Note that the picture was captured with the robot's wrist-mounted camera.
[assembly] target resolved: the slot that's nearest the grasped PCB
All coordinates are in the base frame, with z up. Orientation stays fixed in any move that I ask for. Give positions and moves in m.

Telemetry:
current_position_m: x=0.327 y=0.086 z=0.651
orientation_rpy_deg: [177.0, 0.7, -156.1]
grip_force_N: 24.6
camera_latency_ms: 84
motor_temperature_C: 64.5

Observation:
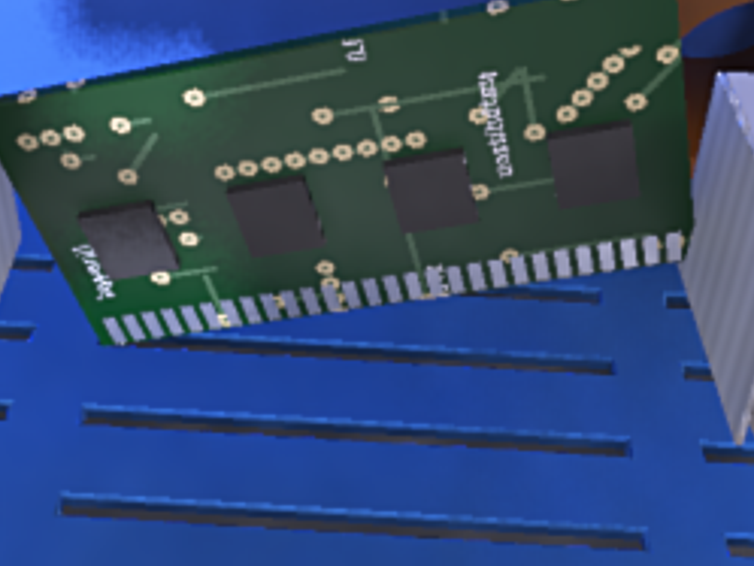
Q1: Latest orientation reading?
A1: [177.0, 0.7, -156.1]
